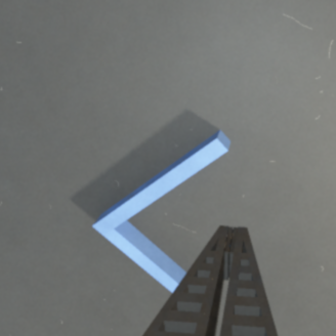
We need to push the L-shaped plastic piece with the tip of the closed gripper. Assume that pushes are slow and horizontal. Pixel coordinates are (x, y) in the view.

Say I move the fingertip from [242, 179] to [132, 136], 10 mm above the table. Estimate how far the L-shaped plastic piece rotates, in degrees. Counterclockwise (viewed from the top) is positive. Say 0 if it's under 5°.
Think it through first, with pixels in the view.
In the view, it goes mostly left.
The center of mass is at [158, 222].
The push's line passes above the center of mass.
Pushing left, above the center of mass, turns it counterclockwise.
Answer: 33
